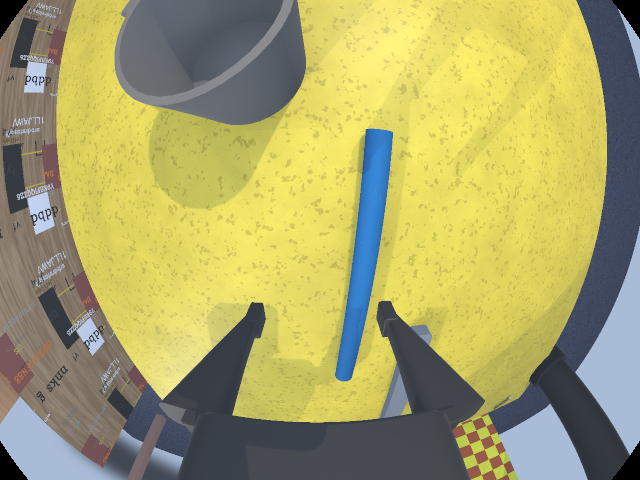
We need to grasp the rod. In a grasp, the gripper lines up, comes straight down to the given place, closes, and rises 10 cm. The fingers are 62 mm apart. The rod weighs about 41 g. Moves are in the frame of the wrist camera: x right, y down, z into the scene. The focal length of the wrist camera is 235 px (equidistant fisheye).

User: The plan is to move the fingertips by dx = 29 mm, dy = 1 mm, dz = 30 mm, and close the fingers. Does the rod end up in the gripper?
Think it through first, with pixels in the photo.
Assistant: Open fingertips: (317, 300) and (406, 296)
Their height above the table: 21 mm
Way in: clear.
Between the pads: nothing. They close 4 mm short of it.
Answer: No.
